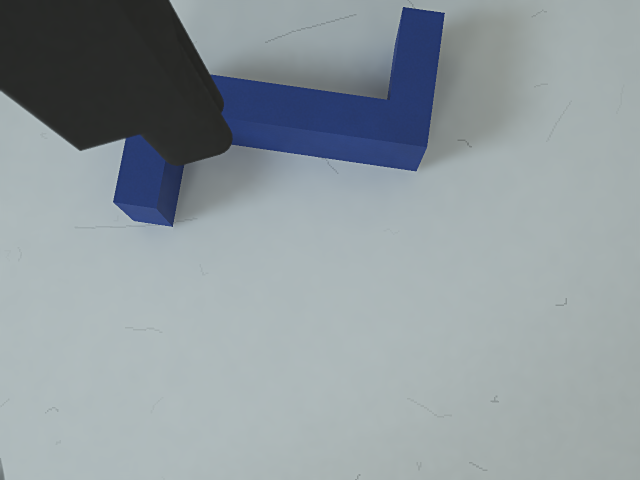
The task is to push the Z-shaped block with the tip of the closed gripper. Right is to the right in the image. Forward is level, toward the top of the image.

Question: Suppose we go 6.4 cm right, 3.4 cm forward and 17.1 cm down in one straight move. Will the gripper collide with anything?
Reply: Yes.
